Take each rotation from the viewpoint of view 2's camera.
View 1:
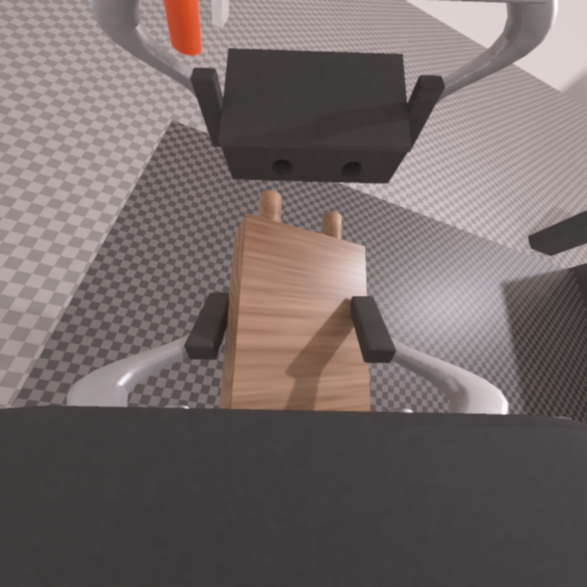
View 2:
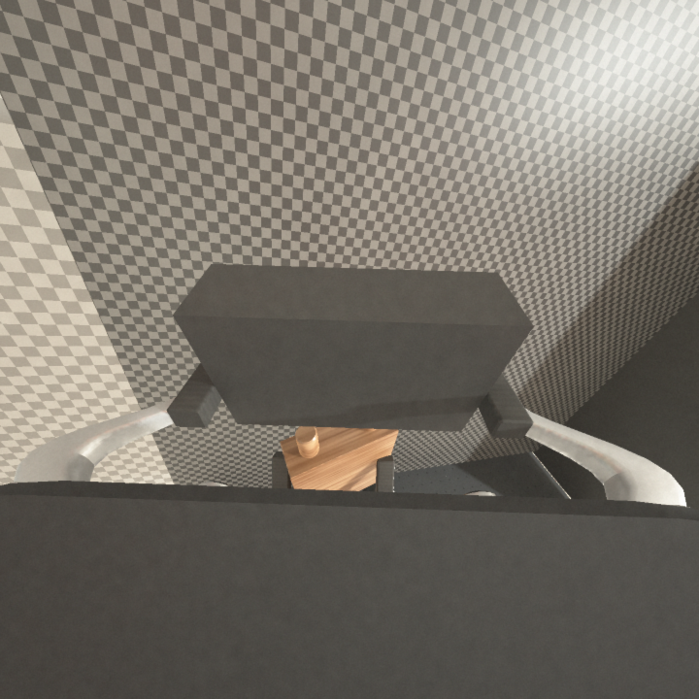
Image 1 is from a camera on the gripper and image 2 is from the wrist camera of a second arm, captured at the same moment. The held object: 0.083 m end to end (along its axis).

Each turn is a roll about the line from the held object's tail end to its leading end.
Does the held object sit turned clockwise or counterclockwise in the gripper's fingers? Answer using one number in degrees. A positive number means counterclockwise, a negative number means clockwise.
26

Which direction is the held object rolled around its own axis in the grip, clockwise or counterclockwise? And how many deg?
26° counterclockwise

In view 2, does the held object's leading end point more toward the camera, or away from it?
toward
